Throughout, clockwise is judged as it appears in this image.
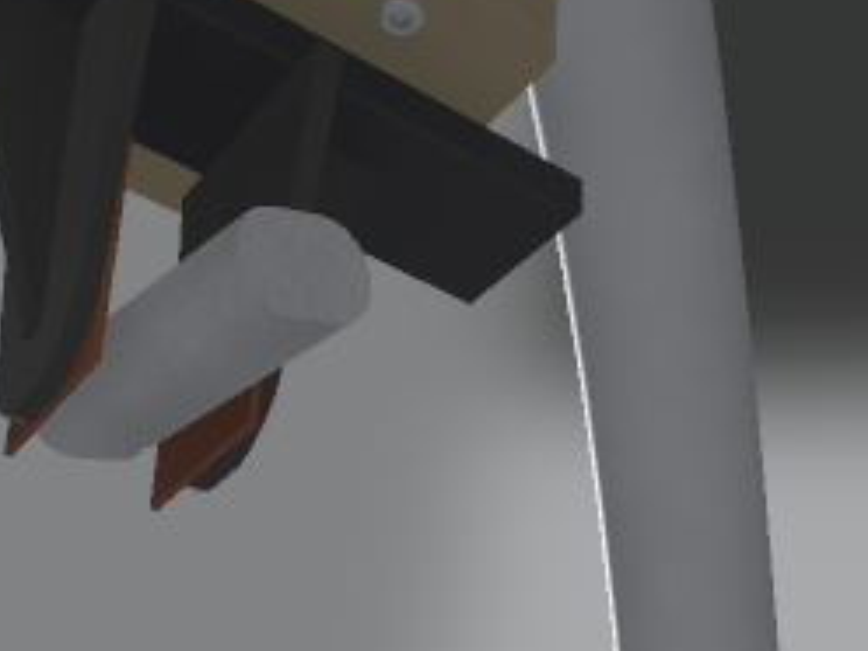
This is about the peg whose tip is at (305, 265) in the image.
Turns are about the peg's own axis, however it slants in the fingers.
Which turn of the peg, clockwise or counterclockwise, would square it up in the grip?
Clockwise
